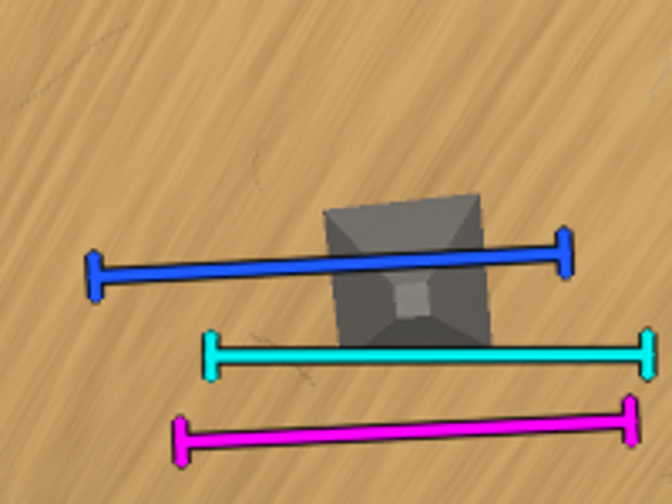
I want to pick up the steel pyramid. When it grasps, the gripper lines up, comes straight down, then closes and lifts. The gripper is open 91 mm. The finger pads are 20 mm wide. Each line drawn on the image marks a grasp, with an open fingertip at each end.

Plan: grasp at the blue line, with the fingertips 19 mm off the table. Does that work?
Yes
